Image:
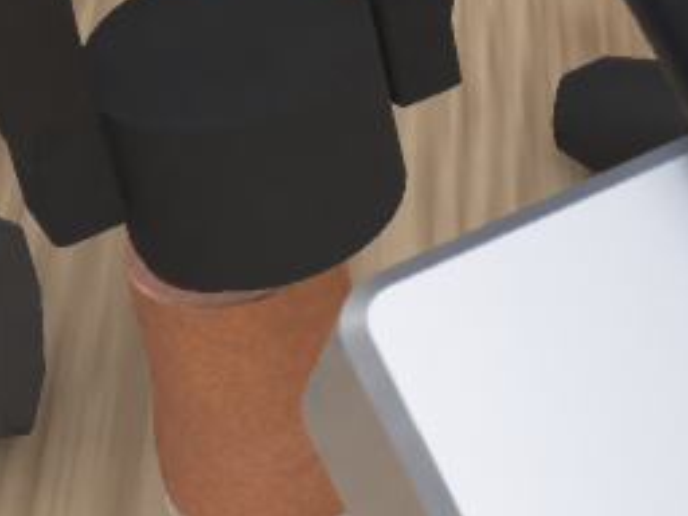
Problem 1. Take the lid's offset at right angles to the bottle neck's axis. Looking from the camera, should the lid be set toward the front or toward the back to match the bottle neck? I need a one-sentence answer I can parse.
It should be set toward the back.
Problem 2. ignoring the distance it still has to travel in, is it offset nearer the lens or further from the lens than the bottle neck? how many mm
nearer the lens, 17.1 mm
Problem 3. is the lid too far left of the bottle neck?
no
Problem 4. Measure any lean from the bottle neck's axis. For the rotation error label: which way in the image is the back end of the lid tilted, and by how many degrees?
Left, 2°
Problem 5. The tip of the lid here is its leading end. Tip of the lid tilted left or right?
Right
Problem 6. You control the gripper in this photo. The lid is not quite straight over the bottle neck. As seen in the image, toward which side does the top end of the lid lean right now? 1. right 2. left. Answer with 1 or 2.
2
